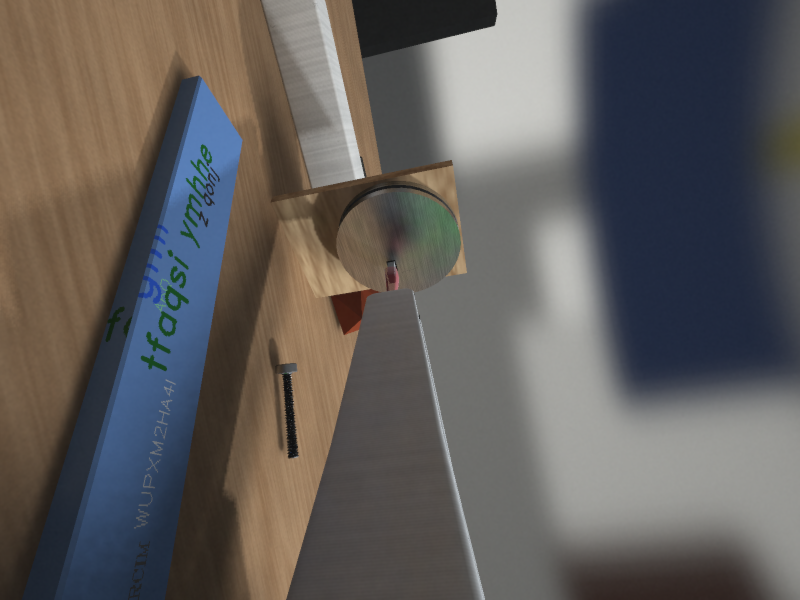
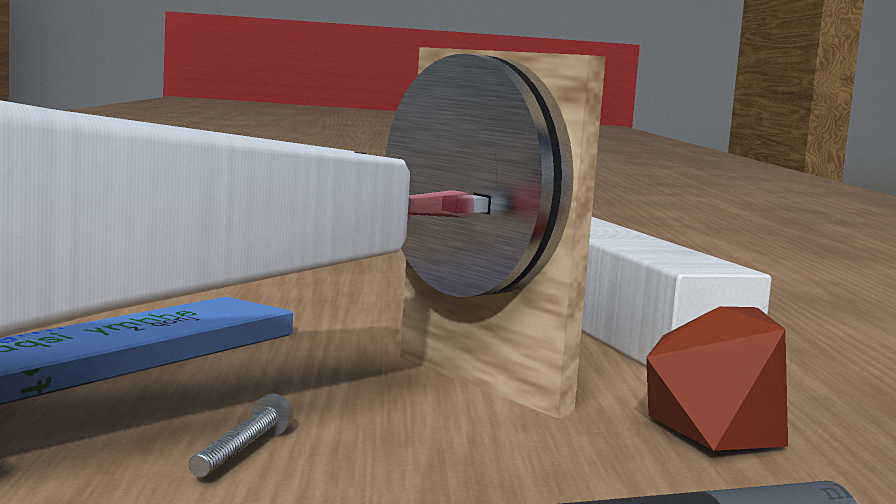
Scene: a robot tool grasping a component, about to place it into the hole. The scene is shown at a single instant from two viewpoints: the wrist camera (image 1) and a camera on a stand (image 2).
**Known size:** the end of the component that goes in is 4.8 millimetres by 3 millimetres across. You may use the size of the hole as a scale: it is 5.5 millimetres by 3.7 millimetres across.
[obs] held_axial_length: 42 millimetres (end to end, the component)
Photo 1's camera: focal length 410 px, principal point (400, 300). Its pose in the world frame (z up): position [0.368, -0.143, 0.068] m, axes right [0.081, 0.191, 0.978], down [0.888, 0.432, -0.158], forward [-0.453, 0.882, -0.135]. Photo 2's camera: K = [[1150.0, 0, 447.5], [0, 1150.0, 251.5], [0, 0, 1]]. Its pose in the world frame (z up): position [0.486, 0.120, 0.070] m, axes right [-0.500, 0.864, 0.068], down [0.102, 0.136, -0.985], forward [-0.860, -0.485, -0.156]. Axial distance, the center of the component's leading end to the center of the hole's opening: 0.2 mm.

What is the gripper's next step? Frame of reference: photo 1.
It's lined up and straight, so guide it straight in.
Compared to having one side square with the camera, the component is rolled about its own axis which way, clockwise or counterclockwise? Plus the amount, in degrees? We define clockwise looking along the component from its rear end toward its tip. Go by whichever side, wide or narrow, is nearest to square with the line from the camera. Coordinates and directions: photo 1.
Counterclockwise, 13°
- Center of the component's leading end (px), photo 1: (392, 266)
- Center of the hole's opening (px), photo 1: (392, 265)
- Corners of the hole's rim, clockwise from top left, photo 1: (386, 261), (394, 260), (397, 270), (389, 271)
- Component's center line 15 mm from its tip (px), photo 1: (391, 288)
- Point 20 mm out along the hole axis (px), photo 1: (391, 296)
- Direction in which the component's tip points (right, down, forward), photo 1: [-0.01, -0.68, 0.73]
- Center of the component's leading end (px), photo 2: (480, 203)
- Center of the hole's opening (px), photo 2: (481, 203)
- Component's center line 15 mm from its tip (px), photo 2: (425, 205)
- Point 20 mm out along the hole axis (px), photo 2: (406, 205)
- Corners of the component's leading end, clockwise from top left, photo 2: (473, 195), (489, 197), (488, 212), (472, 209)
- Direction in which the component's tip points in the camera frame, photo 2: [0.77, -0.05, 0.64]
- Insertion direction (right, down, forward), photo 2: [0.77, -0.05, 0.64]
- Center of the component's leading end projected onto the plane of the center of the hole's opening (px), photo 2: (481, 203)
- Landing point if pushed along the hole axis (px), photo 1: (392, 265)
